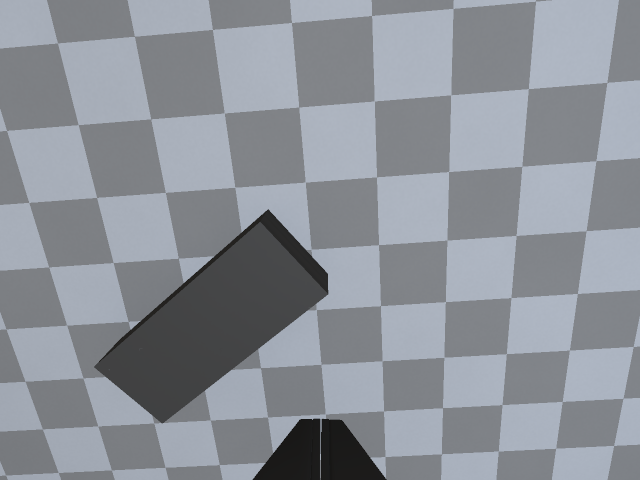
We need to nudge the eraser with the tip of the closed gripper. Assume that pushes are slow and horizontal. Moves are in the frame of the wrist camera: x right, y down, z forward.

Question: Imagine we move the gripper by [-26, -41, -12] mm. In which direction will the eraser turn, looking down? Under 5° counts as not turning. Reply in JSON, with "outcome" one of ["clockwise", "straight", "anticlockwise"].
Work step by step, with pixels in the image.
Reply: The push goes from [320, 426] to [214, 286].
In the image, it goes mostly up.
The center of mass is at [213, 319]. Projected to the push's height, it's at [211, 323].
The push's line passes right of the center of mass.
Pushing up, right of the center of mass, turns it counterclockwise.
Answer: {"outcome": "anticlockwise"}
